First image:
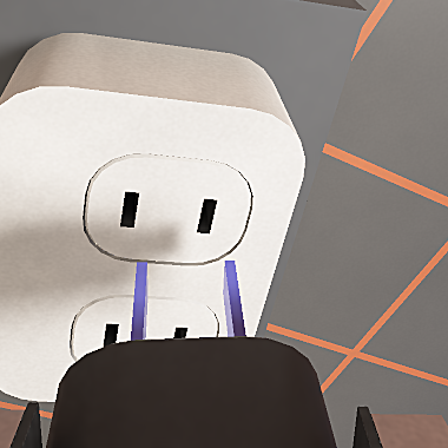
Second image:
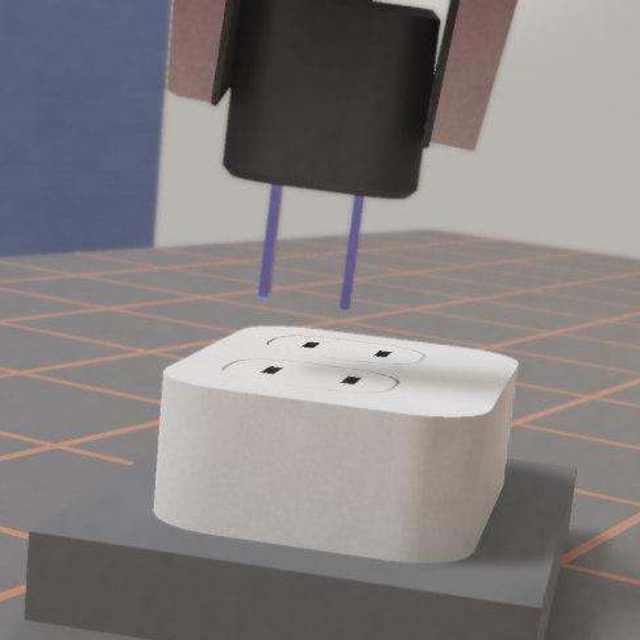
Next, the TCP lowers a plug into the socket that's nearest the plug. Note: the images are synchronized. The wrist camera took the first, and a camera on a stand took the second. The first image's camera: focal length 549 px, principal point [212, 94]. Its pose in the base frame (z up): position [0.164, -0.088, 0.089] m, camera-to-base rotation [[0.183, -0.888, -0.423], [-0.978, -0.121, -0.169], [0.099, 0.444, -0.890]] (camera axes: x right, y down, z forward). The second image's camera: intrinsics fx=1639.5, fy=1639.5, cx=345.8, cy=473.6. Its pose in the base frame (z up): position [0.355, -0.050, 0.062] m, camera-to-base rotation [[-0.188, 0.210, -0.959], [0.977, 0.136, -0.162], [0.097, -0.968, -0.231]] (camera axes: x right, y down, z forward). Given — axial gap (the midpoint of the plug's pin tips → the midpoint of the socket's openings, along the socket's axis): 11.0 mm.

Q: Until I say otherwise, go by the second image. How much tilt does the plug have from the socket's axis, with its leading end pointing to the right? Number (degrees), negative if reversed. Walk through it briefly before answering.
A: Leading end at [304, 301]
30 mm back along its center line: [328, 106]
If it were straight, that would be at [322, 105]
The difference has a component of 6.2 px to the right
At about 6.6 px/mm, that's 6.2 / 6.6 = 0.9 mm
Its back end leans asin(0.9 / 30) = 2° that way, so its leading end points to the left
Answer: -2
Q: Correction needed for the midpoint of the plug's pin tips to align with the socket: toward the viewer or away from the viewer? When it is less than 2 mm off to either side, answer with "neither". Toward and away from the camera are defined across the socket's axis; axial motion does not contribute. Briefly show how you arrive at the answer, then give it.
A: The second image: leading end at [304, 301], socket at [311, 375]
The first image: leading end at [185, 276], socket at [168, 213]
Let g be the gap along the axis, d the offset away from the second image's camera, and s the offset to the right in the second image
s ≈ -2.1 mm
In the second image it looks 11.4 mm out along the axis: 0.98 g + 0.17 d = 11.4
In the first image it looks 9.2 mm out along the axis: 0.62 g + 0.78 d + 0.01 s = 9.2
Solving: g = 11.1 mm, d = 3.0 mm
Answer: toward
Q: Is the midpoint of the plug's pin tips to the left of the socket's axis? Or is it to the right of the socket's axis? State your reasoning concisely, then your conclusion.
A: Leading end at [304, 301], socket at [311, 375]
Gap along the axis ≈ 11.0 mm
Pushed straight in, it lands at [298, 370]
Its miss has a component of 13.2 px to the left
Scale that way ≈ 6.38 px/mm
Offset = 13.2 / 6.38 = 2.1 mm
Answer: left
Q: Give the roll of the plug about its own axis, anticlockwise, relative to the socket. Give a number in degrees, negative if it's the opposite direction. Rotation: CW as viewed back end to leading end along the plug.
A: 9
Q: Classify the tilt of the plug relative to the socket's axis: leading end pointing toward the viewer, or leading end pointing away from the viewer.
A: away
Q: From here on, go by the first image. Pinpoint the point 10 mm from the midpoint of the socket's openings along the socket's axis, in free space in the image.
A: [170, 256]
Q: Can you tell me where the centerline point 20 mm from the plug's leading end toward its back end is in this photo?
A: [190, 401]
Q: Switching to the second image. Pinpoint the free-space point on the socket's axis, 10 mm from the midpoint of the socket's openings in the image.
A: [317, 311]
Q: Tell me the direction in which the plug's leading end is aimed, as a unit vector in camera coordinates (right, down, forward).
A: [-0.13, 0.96, 0.26]
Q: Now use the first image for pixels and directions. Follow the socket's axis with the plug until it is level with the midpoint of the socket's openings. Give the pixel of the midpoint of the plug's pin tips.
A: [182, 227]
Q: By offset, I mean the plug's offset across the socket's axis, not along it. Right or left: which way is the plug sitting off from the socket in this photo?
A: right
